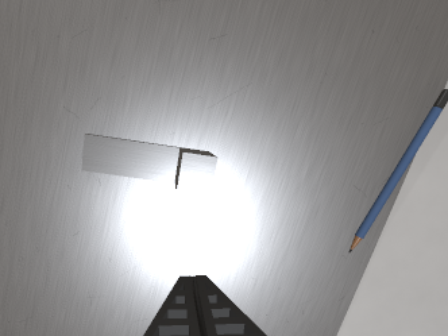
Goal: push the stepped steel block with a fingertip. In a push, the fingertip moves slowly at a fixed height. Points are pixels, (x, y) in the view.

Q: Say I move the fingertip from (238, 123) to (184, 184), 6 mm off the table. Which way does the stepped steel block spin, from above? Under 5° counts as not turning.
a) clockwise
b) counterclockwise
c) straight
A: a
